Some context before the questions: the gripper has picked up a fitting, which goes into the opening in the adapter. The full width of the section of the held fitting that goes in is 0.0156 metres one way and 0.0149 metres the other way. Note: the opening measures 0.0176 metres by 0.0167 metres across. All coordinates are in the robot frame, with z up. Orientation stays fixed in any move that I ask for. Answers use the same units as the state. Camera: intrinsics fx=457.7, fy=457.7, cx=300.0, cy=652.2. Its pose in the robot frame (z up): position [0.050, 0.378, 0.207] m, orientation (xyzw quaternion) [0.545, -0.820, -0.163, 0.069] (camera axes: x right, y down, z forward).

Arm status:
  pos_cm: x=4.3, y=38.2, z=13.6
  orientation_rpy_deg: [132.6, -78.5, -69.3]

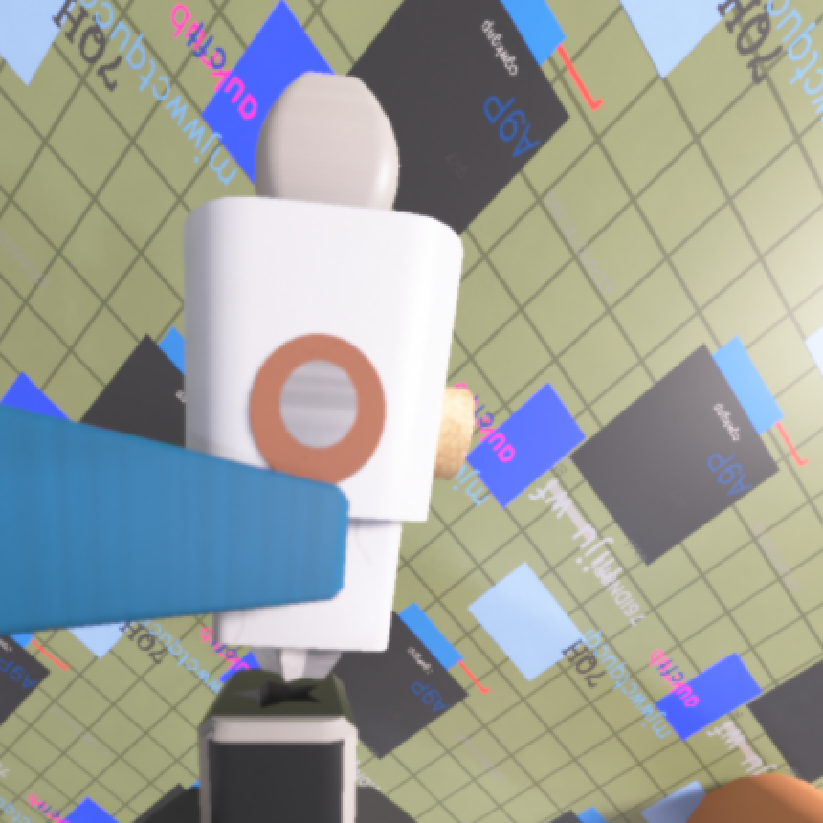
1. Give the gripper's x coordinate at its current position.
4.3
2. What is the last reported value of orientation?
[132.6, -78.5, -69.3]
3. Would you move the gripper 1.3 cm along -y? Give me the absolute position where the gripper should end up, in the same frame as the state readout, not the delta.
x=4.3, y=36.9, z=13.6
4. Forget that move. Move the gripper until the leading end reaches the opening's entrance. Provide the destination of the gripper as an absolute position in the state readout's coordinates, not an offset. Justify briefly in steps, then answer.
Now at x=4.3, y=38.2, z=13.6
Move by x=-0.5, y=0.6, z=-0.7
x: 4.3 - 0.5 = 3.8
y: 38.2 + 0.6 = 38.8
z: 13.6 - 0.7 = 12.9
So: x=3.8, y=38.8, z=12.9
